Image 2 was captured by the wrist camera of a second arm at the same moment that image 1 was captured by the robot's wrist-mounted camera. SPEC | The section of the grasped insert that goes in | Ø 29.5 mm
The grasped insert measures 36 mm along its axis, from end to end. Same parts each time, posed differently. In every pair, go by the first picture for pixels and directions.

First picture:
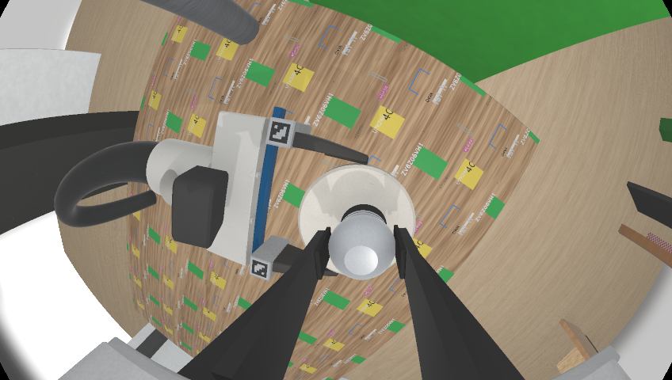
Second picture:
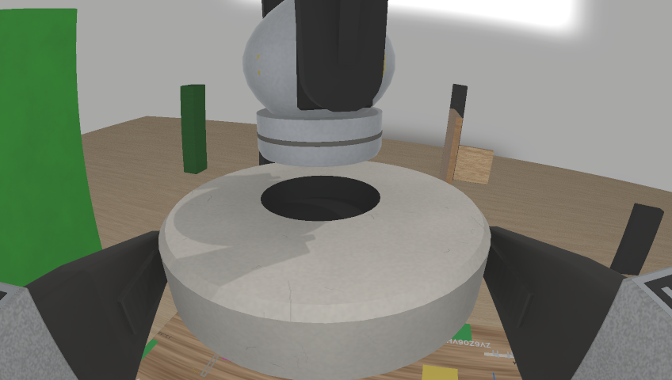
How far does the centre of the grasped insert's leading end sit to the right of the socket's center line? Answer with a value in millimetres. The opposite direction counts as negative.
0

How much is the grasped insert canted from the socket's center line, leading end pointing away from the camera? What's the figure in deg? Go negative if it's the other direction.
0

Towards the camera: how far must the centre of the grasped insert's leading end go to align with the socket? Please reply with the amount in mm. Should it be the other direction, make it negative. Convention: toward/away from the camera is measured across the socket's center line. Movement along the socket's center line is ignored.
0
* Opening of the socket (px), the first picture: [363, 226]
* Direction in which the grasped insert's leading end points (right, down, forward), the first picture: [0.13, -0.19, 0.97]

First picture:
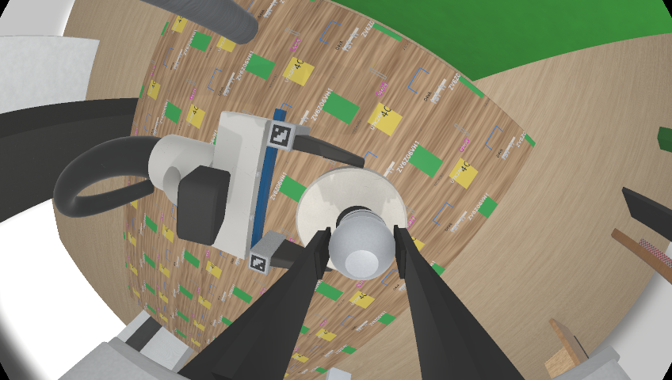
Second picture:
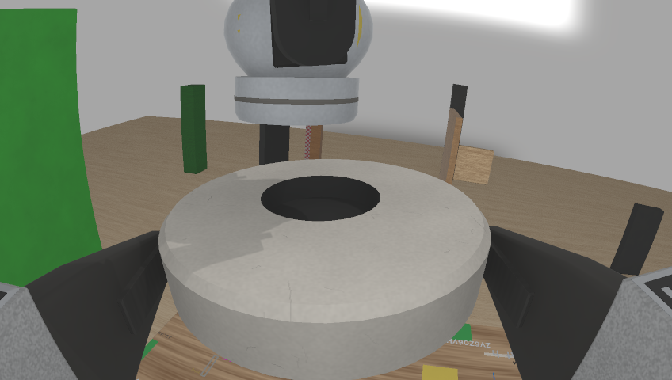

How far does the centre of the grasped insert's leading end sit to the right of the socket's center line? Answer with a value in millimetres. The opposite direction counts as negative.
+3

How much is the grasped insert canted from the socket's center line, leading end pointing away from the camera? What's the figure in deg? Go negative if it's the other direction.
-3

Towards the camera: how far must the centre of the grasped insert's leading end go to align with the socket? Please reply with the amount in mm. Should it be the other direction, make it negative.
-5
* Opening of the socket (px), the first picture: [357, 226]
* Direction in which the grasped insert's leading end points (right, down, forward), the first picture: [0.11, -0.27, 0.96]

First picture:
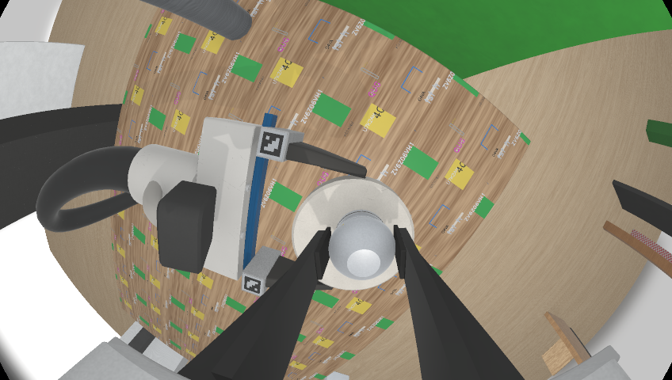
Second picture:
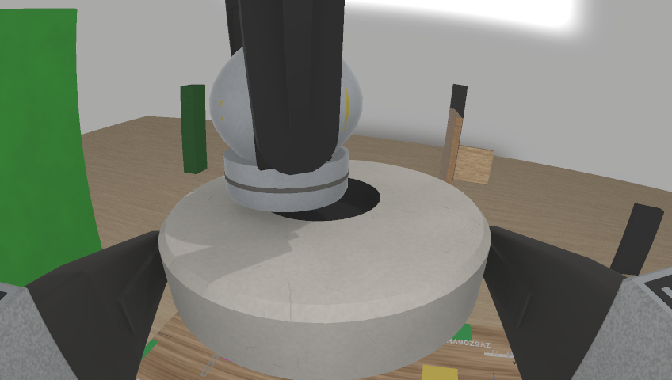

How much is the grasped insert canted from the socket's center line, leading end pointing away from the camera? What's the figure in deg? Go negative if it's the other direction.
-2

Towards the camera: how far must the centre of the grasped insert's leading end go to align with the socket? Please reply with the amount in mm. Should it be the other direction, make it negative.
-9
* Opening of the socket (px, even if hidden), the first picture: [360, 242]
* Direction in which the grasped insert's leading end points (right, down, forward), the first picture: [0.05, -0.25, 0.97]

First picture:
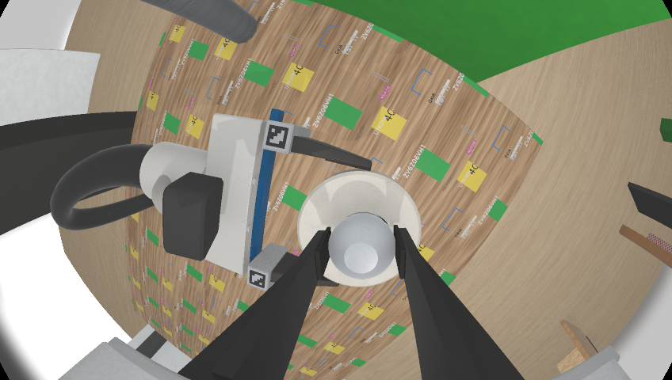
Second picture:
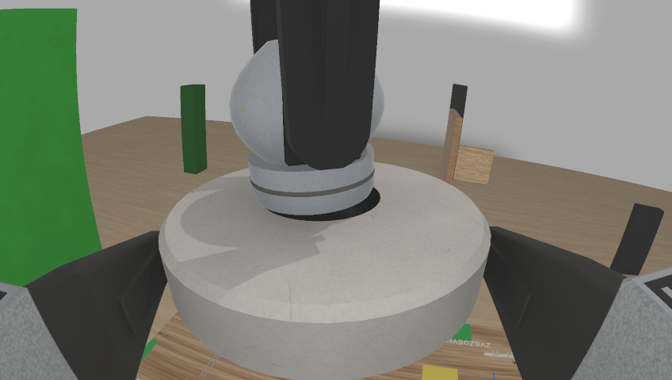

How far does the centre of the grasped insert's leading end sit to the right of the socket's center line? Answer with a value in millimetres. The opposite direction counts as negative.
-2

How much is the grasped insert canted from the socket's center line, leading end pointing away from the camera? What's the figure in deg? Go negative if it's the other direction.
+3

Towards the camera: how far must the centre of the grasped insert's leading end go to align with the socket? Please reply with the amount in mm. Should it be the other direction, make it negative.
-2
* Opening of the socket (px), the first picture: [366, 236]
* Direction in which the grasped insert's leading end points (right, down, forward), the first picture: [0.14, -0.13, 0.98]

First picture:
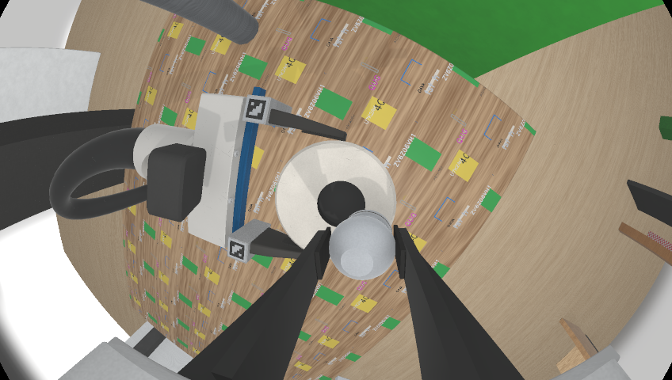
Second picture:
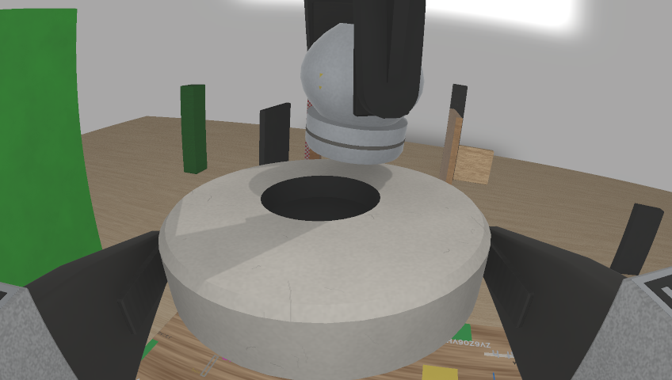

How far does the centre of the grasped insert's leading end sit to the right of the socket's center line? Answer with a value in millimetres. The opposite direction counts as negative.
+19

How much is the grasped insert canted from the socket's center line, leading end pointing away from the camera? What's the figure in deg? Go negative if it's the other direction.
-5

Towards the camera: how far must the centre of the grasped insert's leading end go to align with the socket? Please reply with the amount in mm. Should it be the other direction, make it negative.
+11
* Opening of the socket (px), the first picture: [340, 204]
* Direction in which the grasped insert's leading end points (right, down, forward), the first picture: [0.27, -0.24, 0.93]

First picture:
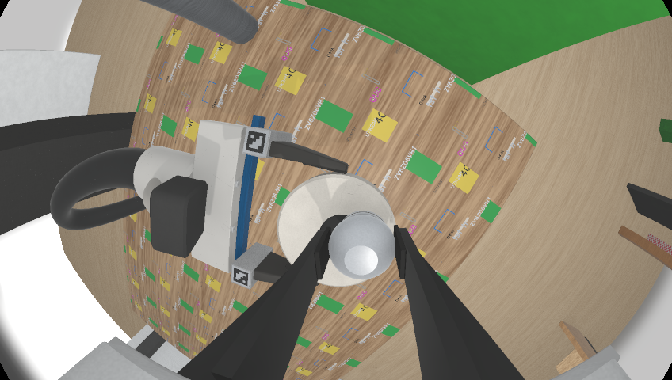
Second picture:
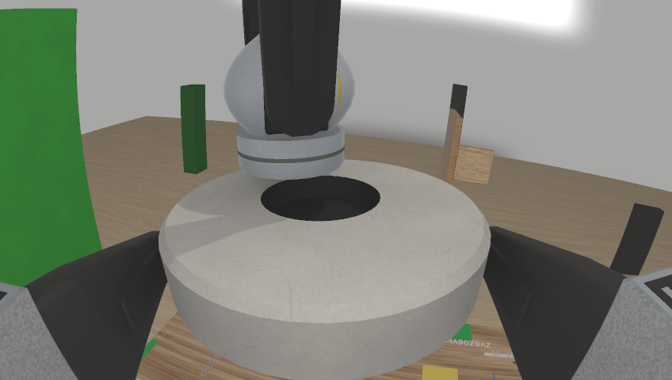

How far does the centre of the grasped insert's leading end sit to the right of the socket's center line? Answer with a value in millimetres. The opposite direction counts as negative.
+12

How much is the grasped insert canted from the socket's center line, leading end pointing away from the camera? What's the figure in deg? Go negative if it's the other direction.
0

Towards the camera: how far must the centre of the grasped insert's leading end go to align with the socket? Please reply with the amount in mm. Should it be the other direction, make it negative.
-7
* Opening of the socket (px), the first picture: [342, 237]
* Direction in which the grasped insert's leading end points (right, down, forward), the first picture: [0.13, -0.18, 0.97]
